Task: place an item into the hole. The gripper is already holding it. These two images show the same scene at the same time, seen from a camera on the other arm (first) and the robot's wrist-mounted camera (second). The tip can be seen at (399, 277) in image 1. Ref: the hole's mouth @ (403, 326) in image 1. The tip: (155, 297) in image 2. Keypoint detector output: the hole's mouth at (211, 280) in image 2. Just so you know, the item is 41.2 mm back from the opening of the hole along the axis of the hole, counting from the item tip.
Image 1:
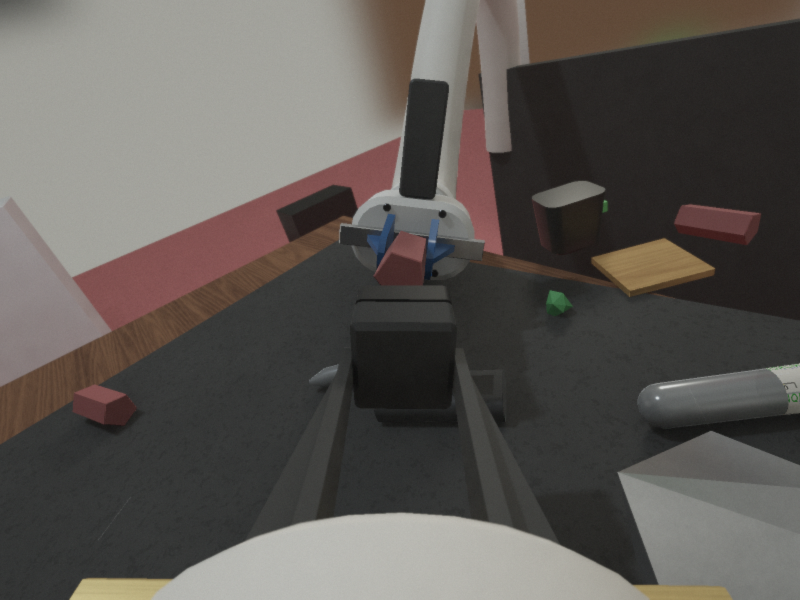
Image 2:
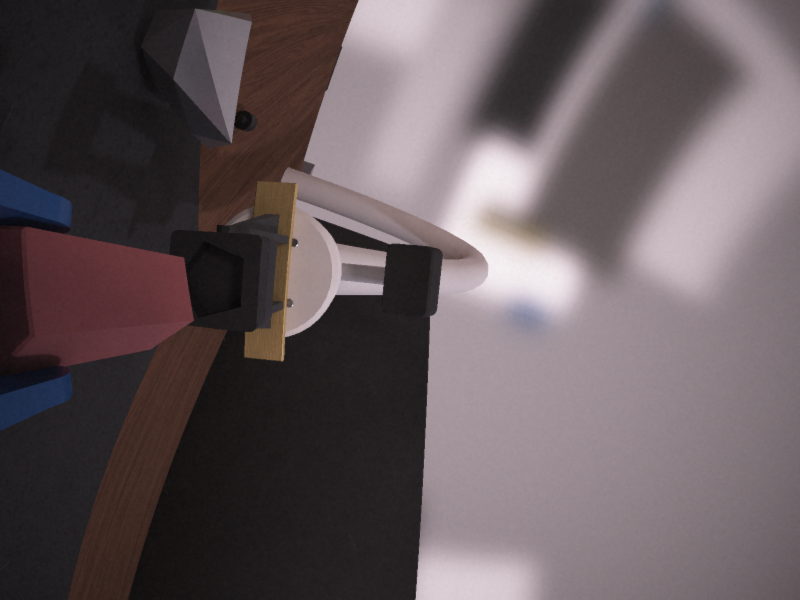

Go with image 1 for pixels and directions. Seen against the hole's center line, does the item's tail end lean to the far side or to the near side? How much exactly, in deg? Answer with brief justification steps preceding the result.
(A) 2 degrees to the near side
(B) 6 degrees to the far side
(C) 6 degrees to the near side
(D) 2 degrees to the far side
Tip at (399, 277)
30 mm back along its center line: (405, 259)
If it were straight, that would be at (400, 252)
The difference has a component of 6.0 px to the far side
At about 1.83 px/mm, that's 6.0 / 1.83 = 3.3 mm
Its tail end leans asin(3.3 / 30) = 6° that way, so its tip points to the near side
=> B

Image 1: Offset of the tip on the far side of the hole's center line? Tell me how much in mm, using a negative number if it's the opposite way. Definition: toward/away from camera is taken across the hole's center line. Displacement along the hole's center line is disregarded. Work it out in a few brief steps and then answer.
Image 1: tip at (399, 277), hole at (403, 326)
Image 2: tip at (155, 297), hole at (211, 280)
Let g be the gap along the axis, d the offset away from image 1's camera, and s the offset to the right in image 1
s ≈ -1.7 mm
In image 1 it looks 22.1 mm out along the axis: 0.51 g - 0.86 d - 0.01 s = 22.1
In image 2 it looks 14.1 mm out along the axis: 0.36 g + 0.92 d - 0.19 s = 14.1
Solving: g = 41.3 mm, d = -1.2 mm
=> -1.2

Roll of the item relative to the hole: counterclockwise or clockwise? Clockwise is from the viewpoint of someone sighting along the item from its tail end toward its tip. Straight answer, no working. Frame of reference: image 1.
counterclockwise

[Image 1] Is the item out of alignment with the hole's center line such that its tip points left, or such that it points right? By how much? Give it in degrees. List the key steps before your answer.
Tip at (399, 277)
30 mm back along its center line: (405, 259)
If it were straight, that would be at (400, 252)
The difference has a component of 5.2 px right
At about 1.95 px/mm, that's 5.2 / 1.95 = 2.7 mm
Its tail end leans asin(2.7 / 30) = 5° that way, so its tip points left
=> left, 5 degrees
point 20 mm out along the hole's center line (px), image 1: (403, 300)
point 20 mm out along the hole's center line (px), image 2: (187, 284)
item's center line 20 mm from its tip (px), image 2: (100, 297)
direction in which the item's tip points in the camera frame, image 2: [0.00, 0.00, 1.00]
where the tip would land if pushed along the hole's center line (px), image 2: (213, 285)
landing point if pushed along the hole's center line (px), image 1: (398, 324)

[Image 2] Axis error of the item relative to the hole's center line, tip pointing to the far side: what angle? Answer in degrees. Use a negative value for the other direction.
-5

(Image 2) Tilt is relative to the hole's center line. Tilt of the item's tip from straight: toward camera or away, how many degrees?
Toward, 5°
